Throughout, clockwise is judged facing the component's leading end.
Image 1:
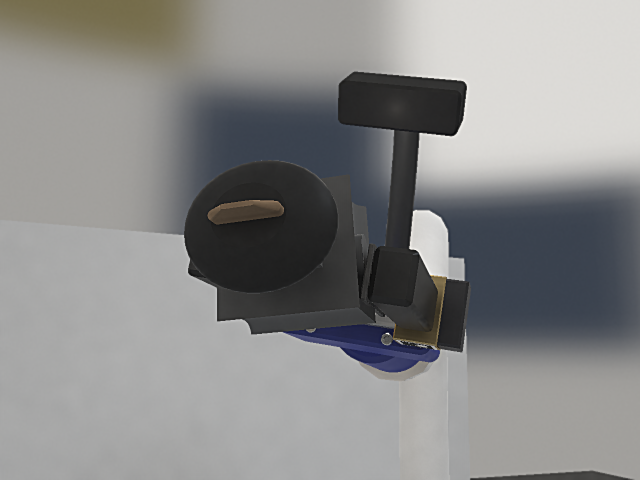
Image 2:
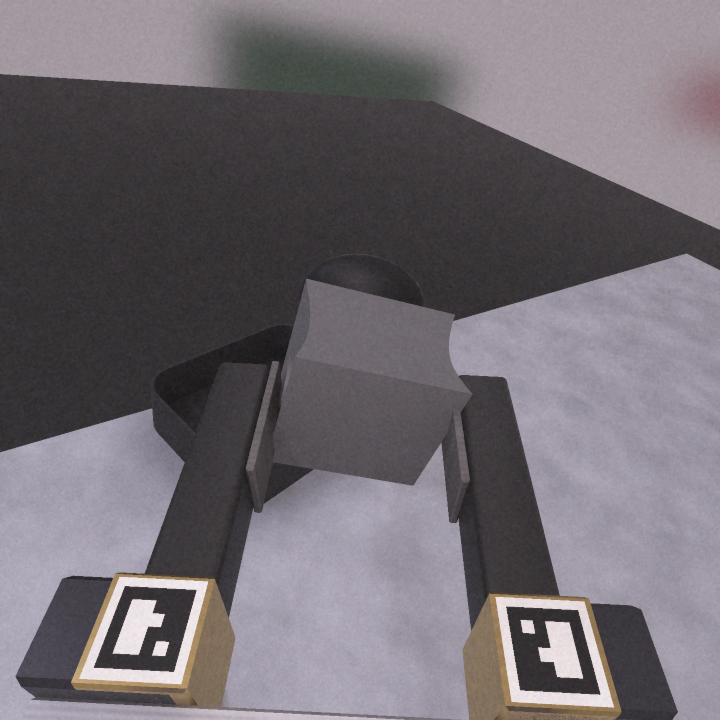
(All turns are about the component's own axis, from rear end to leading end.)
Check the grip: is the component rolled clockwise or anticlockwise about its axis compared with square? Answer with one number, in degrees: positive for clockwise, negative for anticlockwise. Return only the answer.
-14
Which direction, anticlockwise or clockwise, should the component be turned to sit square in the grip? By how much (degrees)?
14 degrees clockwise
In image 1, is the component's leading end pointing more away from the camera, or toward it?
toward
